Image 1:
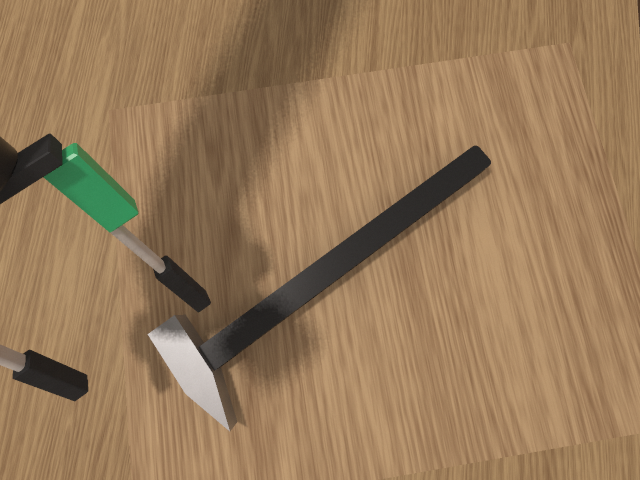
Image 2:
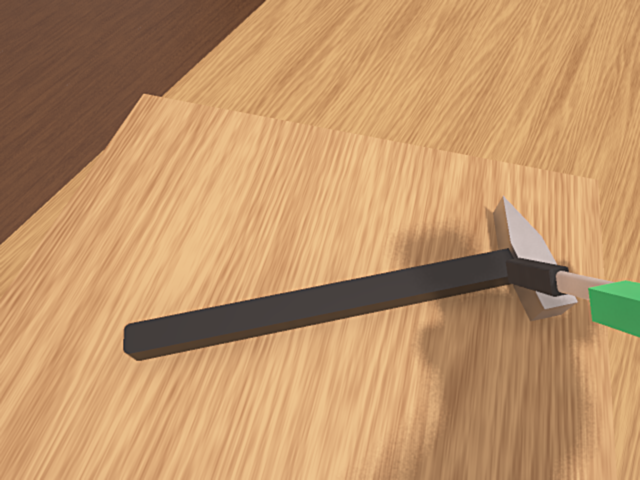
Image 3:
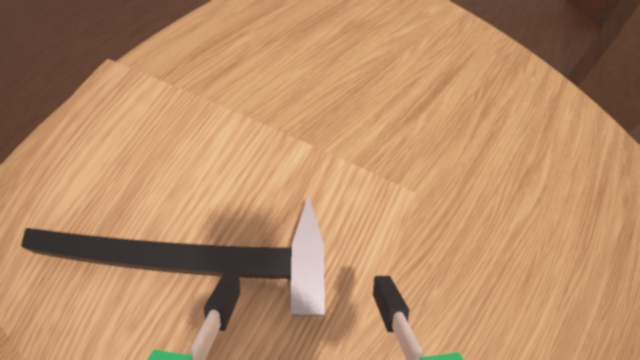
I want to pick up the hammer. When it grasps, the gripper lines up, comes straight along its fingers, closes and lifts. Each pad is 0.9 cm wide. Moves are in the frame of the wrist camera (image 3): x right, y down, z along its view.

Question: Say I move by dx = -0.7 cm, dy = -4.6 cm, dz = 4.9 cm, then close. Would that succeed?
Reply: No

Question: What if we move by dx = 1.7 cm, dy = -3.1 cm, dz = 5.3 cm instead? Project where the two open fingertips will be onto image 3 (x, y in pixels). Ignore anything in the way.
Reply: (282, 215) and (386, 216)

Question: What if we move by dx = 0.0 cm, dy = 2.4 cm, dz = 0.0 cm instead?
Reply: (242, 325) and (371, 326)

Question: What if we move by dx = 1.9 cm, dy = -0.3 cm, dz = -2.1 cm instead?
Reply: (270, 294) and (419, 292)

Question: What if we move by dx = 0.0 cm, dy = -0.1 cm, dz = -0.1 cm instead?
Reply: (239, 283) and (373, 285)

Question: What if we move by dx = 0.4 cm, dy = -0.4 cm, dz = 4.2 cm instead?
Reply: (261, 258) and (369, 259)

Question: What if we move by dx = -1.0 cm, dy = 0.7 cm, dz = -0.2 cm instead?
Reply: (221, 297) and (353, 301)

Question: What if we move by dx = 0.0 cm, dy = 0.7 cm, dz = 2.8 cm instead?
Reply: (251, 281) and (365, 282)

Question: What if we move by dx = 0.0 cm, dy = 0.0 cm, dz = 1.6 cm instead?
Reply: (246, 275) and (368, 277)
